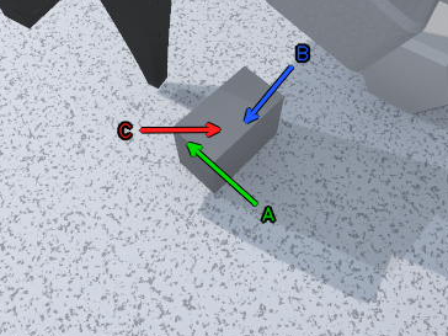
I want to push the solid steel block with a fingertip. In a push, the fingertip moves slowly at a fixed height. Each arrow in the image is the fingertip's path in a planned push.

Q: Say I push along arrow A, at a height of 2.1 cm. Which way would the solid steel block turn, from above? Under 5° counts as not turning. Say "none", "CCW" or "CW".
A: CW
